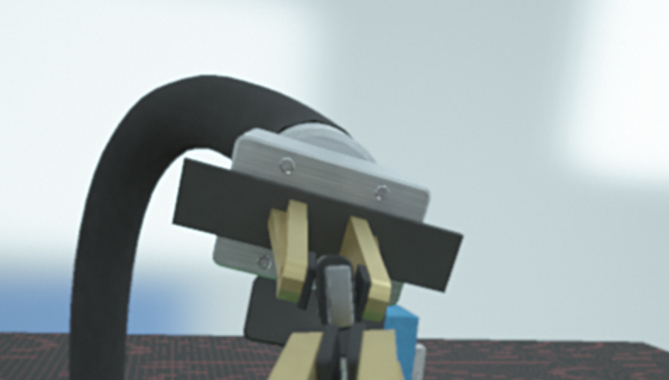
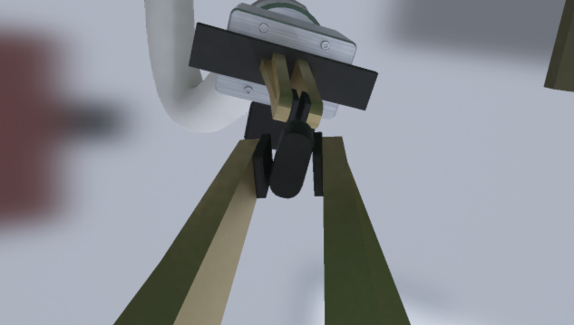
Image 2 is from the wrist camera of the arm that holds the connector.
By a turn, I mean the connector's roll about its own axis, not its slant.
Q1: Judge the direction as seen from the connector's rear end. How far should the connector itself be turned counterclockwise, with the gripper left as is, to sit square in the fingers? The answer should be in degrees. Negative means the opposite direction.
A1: 18
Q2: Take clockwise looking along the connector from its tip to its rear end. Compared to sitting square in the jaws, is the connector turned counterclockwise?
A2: Yes
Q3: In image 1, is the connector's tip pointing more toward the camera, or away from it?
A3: Toward
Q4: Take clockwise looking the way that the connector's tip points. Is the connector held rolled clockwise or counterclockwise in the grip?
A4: Clockwise
